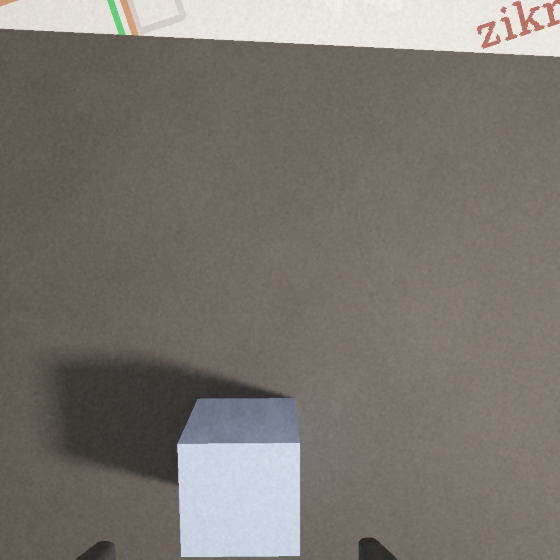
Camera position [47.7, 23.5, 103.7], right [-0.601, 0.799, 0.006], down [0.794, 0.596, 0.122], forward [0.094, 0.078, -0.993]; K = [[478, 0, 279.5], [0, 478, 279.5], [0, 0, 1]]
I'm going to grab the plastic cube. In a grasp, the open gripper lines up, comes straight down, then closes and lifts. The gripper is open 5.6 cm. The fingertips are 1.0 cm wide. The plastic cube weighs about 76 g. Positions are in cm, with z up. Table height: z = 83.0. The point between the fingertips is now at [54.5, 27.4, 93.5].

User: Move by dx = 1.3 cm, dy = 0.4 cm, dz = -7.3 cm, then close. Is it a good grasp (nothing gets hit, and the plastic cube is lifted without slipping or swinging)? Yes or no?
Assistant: Yes
